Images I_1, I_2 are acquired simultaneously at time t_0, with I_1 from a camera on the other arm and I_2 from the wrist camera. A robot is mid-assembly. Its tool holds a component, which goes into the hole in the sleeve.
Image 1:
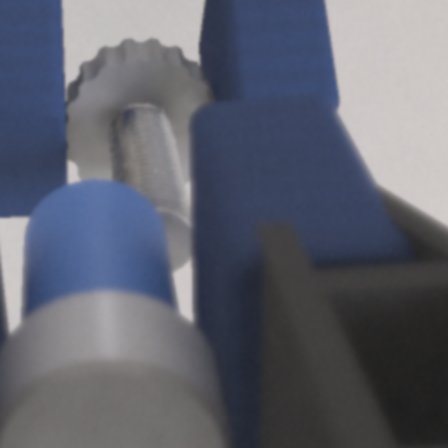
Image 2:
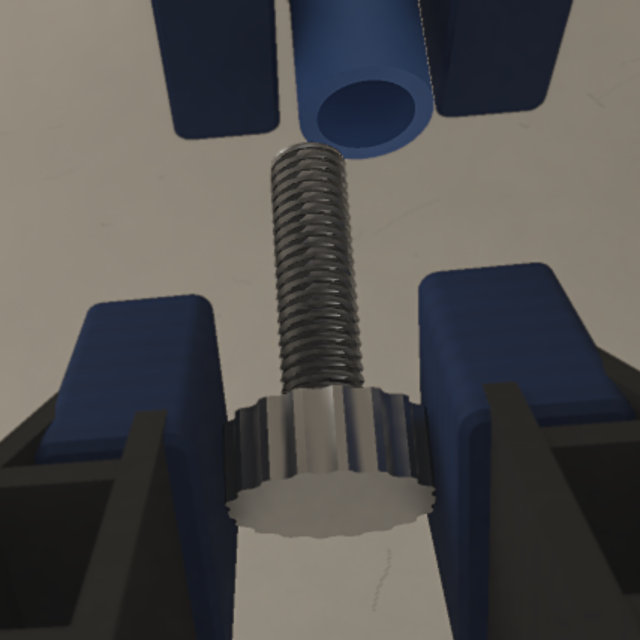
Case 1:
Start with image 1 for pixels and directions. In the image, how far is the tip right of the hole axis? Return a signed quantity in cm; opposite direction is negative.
0.45
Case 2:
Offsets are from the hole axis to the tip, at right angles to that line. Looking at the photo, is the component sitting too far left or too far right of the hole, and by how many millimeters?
Too far right, 4.5 mm
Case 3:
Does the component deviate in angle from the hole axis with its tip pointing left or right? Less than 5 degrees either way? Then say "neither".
neither
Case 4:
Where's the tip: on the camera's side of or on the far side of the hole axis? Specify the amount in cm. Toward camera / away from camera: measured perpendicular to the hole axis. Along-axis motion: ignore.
Far side, 0.22 cm
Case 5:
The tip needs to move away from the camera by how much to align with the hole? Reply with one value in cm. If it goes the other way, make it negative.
-0.22
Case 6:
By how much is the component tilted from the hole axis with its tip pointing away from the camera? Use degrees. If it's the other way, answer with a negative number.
-2.5
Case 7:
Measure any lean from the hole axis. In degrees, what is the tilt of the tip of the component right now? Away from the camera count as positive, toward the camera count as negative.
-2.5°
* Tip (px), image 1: (157, 243)
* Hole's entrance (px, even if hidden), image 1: (94, 242)
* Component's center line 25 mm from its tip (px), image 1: (139, 121)
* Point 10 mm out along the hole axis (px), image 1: (90, 180)
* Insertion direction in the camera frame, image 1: [-0.05, 0.52, -0.85]
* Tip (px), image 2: (307, 164)
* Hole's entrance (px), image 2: (365, 115)
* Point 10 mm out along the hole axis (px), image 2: (378, 223)
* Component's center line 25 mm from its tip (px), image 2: (328, 466)
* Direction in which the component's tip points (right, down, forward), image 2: [-0.02, -0.92, 0.38]
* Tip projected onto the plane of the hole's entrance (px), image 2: (305, 137)
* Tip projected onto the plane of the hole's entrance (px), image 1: (160, 261)
